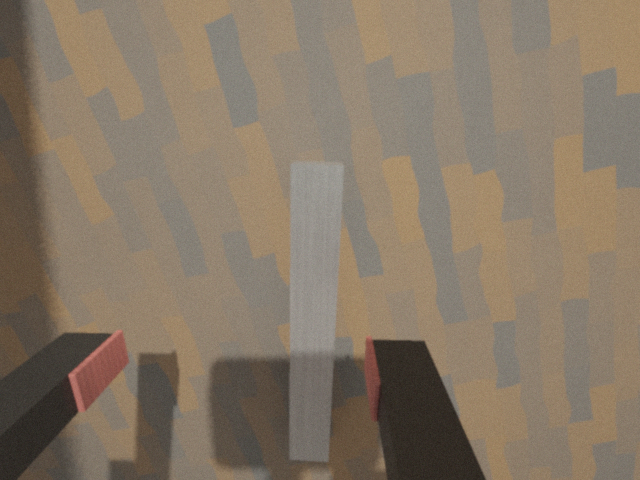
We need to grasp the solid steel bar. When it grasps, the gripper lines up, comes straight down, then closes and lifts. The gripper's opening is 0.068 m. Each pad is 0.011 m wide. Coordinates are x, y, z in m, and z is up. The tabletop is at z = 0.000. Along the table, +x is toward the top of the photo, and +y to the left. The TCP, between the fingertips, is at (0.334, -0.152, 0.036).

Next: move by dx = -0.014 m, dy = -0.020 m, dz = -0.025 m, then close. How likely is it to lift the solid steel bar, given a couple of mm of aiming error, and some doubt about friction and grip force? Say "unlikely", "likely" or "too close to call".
too close to call
